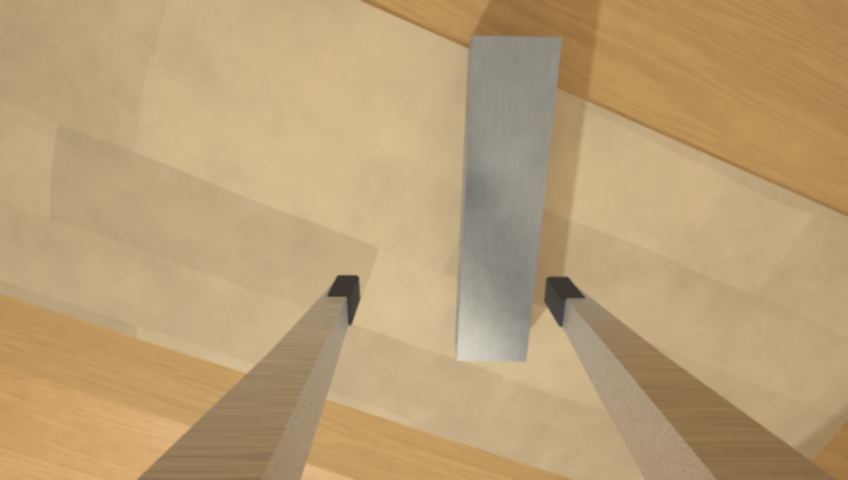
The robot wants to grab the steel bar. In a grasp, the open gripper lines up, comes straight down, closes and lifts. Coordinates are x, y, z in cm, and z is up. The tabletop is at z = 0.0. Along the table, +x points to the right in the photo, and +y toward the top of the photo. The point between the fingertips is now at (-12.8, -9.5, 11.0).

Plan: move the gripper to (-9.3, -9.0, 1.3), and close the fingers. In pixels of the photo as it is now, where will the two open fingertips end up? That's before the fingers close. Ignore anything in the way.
(445, 210) and (559, 211)

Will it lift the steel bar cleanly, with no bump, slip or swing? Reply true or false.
true

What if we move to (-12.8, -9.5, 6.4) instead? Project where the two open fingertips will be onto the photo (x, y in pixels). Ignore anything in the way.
(375, 246) and (517, 247)

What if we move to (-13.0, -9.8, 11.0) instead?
(354, 296) and (538, 297)
